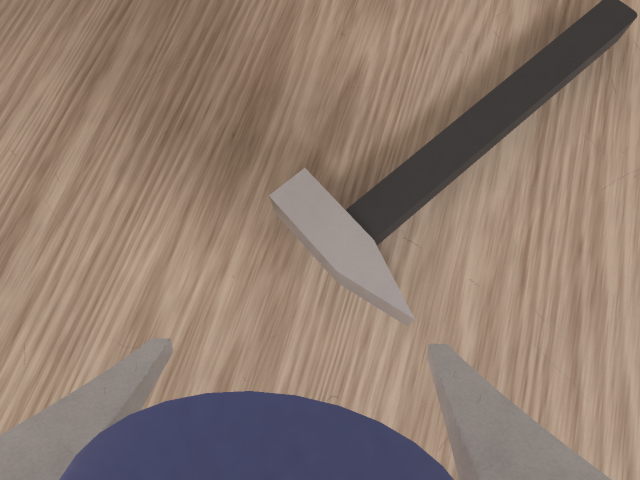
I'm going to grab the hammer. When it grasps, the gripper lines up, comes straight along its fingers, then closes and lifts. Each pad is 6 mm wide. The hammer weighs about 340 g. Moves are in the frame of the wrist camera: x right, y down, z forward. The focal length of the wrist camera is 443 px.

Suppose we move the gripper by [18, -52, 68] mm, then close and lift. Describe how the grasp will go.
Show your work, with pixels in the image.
Open fingertips: [259, 199] and [430, 200]
Their height above the table: 33 mm
Way in: clear.
Between the pads: nothing. They close 11 mm short of it.
Answer: The fingers miss it, and close on air.

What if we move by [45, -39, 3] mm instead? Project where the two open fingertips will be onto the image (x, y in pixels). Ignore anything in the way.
[315, 220] and [567, 222]

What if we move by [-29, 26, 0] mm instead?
[79, 428] and [332, 435]

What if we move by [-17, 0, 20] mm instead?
[144, 331] and [366, 335]

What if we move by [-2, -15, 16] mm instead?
[182, 290] and [410, 294]
